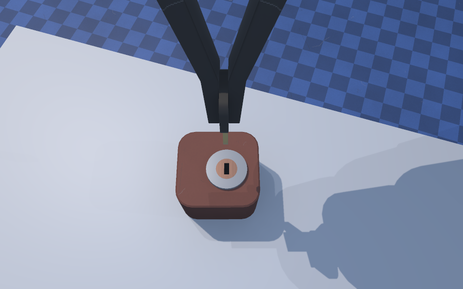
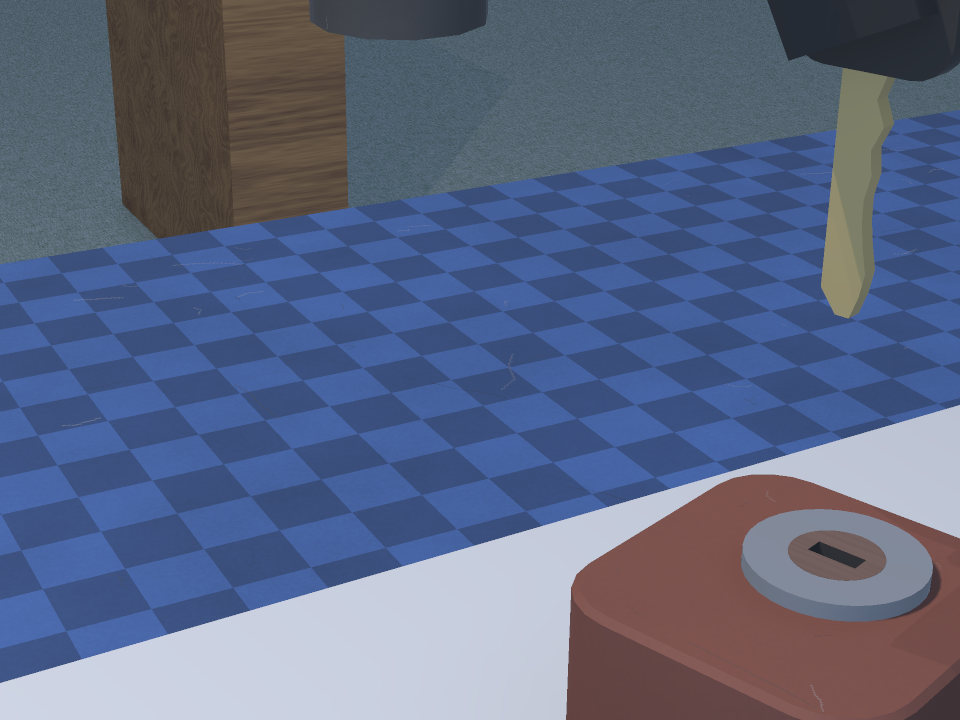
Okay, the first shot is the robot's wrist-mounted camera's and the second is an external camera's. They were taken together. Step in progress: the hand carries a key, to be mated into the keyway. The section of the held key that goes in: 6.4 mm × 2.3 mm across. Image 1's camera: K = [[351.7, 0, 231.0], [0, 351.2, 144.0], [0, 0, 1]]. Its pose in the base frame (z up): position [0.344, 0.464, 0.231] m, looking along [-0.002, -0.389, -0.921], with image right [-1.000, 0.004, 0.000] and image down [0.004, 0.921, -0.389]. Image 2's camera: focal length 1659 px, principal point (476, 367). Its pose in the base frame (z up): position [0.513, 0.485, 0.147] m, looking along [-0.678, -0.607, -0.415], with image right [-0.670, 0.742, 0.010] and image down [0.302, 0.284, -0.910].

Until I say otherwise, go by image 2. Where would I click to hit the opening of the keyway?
(836, 555)
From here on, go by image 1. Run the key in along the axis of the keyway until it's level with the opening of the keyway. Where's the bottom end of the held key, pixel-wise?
(226, 164)
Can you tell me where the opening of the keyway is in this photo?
(226, 168)
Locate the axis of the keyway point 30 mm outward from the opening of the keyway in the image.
(225, 149)
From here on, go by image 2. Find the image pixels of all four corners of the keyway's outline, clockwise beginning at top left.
(807, 549), (819, 541), (866, 560), (855, 569)
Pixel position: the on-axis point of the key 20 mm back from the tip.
(863, 153)
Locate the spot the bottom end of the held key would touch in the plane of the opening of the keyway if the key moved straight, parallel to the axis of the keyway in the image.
(820, 548)
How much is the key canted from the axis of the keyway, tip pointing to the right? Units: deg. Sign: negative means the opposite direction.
0
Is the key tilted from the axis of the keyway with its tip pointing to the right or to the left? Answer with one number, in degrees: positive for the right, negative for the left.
0
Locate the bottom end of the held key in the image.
(846, 313)
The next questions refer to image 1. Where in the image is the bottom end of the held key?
(225, 142)
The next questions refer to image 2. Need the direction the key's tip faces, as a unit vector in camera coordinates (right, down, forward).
[-0.01, 0.91, 0.41]
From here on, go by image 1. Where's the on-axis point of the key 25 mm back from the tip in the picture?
(224, 119)
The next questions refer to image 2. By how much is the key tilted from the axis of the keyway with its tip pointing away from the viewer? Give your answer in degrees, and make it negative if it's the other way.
0
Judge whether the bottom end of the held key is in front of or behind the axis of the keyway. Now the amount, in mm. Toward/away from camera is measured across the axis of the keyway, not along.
1.1 mm behind
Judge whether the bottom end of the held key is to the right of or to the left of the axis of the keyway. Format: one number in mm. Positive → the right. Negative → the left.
-2.1
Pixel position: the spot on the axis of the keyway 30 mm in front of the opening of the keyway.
(861, 339)
